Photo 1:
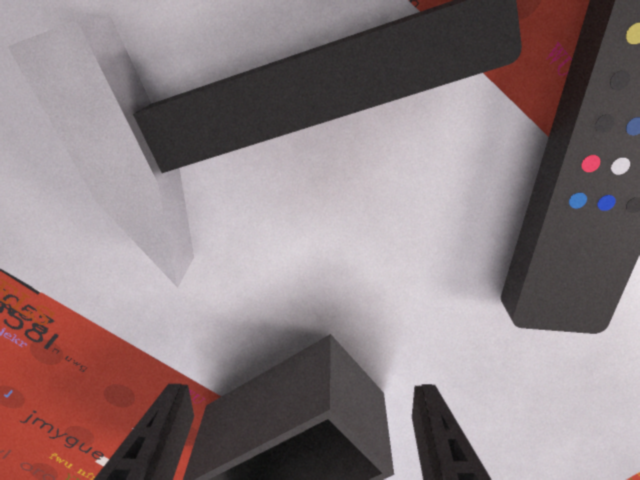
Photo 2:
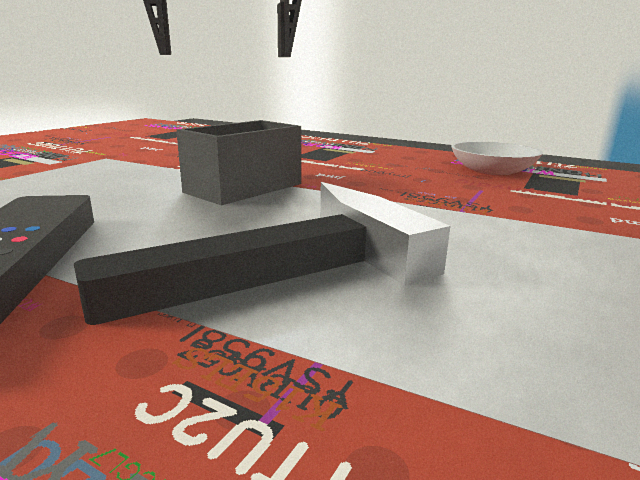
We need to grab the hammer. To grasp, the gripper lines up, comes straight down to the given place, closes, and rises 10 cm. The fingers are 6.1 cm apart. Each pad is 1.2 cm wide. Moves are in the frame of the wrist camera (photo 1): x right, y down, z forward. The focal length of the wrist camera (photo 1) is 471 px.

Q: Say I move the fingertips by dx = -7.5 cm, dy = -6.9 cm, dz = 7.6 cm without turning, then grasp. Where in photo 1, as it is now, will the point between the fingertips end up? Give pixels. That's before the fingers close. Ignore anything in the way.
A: (137, 184)

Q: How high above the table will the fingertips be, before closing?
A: 1.1 cm

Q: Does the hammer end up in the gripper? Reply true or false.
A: true

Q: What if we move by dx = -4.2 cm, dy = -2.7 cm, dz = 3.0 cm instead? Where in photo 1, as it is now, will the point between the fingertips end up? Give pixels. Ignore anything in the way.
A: (182, 290)

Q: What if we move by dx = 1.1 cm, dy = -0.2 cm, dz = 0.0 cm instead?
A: (340, 394)

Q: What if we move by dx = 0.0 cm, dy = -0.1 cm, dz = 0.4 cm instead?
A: (301, 393)

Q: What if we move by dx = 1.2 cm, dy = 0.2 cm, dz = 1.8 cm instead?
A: (341, 387)
